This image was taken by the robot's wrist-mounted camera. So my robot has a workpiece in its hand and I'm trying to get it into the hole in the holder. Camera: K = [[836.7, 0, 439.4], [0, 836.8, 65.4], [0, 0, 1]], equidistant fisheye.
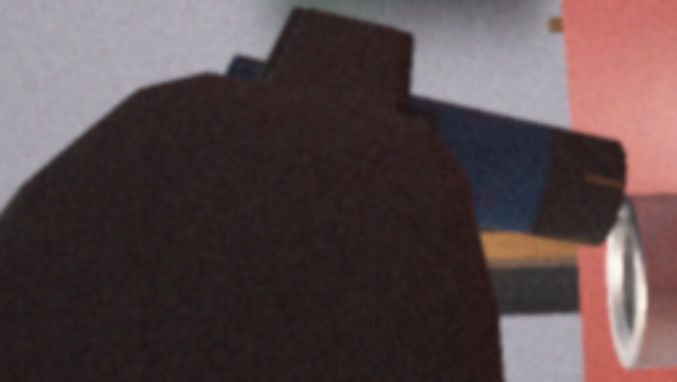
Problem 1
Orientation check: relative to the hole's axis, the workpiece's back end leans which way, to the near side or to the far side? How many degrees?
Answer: near side, 9°
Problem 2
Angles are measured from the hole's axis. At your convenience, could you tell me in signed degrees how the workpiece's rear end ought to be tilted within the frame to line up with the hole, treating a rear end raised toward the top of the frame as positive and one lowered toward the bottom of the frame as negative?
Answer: -12°
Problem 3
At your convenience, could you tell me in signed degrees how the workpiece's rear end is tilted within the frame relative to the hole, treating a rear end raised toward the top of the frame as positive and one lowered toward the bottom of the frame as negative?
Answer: +12°
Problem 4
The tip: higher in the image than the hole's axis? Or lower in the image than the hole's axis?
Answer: higher
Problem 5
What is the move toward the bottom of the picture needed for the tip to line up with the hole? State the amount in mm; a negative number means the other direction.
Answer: +11.5
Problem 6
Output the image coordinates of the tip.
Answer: (608, 194)
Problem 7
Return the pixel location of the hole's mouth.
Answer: (622, 282)
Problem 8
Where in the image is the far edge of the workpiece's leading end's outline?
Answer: (591, 195)
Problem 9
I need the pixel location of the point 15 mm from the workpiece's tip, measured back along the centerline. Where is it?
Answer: (496, 171)
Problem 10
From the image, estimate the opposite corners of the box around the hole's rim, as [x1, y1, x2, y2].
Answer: [612, 225, 634, 338]
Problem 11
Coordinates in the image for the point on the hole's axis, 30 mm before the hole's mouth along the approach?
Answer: (391, 288)
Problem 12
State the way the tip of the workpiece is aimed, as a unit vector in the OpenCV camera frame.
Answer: [0.97, 0.22, 0.09]
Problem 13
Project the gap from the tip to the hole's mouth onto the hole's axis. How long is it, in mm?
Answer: 1.9 mm
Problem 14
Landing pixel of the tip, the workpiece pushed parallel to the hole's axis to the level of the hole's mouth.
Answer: (622, 193)
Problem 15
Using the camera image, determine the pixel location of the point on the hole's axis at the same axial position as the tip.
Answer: (608, 282)
